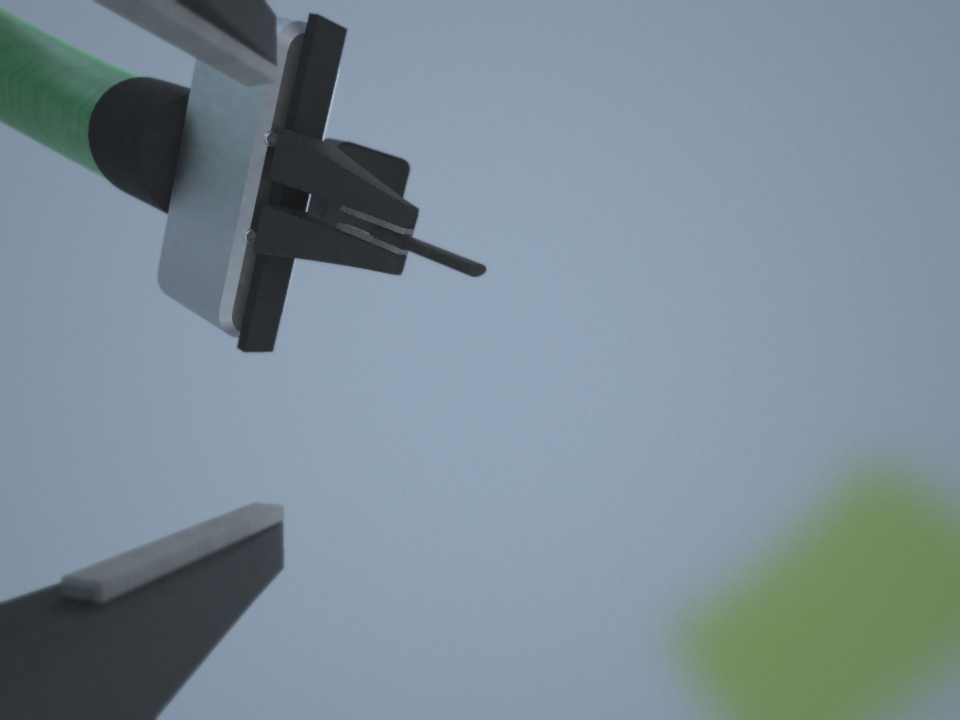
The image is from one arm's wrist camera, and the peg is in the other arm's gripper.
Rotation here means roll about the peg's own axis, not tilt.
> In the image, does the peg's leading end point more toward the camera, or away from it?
toward
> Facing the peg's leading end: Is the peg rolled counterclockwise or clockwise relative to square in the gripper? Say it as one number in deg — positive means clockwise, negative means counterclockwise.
-8
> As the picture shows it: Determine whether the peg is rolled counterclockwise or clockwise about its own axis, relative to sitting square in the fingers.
counterclockwise
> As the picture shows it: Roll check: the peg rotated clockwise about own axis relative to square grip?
no
